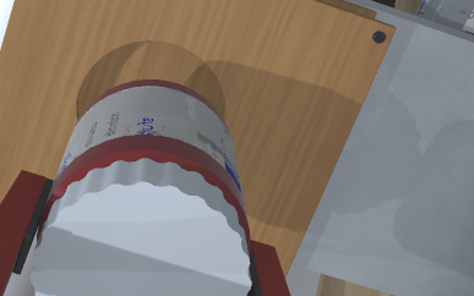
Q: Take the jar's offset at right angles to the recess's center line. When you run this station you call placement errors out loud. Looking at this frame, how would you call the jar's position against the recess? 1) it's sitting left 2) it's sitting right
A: 2

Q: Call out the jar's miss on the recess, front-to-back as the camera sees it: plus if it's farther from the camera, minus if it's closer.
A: -1 mm

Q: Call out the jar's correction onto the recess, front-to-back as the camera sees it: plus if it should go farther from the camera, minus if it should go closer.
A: +1 mm
